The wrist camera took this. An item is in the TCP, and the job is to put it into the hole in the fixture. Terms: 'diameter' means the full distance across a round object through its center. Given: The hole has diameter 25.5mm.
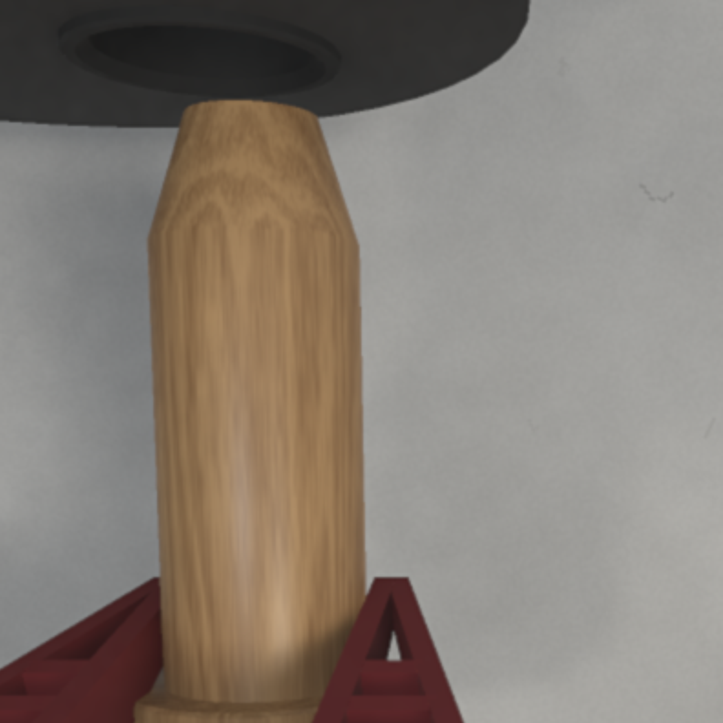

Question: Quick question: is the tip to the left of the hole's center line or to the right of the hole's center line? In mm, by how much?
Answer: Right, 5.4 mm
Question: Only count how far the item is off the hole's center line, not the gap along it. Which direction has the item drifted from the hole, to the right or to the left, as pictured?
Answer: It has drifted to the right.
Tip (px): (252, 116)
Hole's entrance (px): (203, 63)
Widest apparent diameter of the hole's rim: 223 px
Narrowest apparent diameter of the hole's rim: 58 px
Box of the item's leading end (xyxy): [184, 100, 318, 131]
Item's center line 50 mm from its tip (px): (263, 530)
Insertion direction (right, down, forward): [0.00, -0.99, -0.11]
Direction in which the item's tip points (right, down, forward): [0.00, -0.99, -0.11]
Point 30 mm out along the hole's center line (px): (212, 318)
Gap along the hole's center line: 6.2 mm
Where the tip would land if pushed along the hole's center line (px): (250, 63)
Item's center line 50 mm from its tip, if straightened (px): (263, 530)
